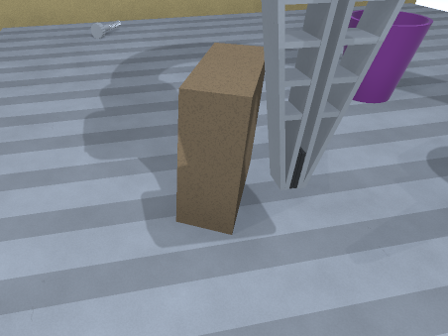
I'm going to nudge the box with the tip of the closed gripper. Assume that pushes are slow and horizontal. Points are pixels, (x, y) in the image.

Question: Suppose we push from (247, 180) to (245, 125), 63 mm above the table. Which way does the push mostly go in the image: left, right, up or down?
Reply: up

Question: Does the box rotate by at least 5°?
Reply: Yes.
